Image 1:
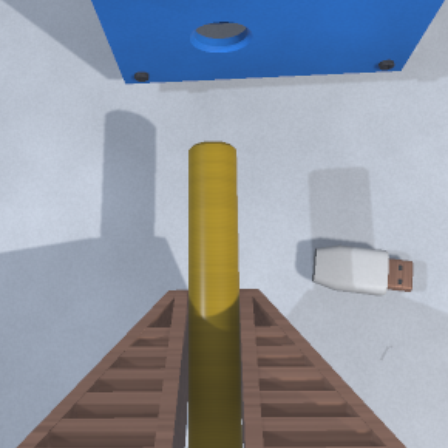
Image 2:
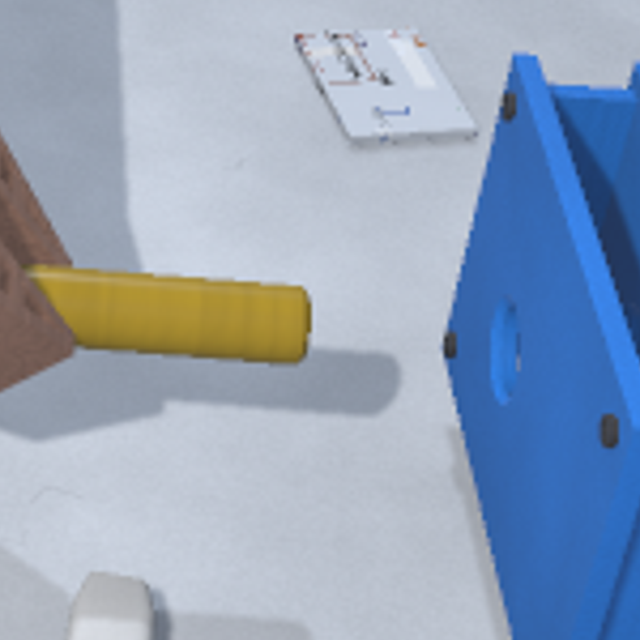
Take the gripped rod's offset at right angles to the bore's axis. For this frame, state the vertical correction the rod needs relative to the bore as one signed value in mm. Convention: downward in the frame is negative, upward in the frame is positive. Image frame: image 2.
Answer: -1.5 mm

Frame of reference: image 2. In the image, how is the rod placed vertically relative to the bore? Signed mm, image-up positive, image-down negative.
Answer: +1.5 mm

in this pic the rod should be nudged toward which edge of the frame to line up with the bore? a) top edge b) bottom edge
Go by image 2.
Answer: b

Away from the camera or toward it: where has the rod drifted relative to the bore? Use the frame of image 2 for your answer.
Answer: Away from it

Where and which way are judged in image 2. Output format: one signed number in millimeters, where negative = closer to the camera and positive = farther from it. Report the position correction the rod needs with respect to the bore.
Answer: -2.9

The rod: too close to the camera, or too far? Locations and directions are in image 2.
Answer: Too far
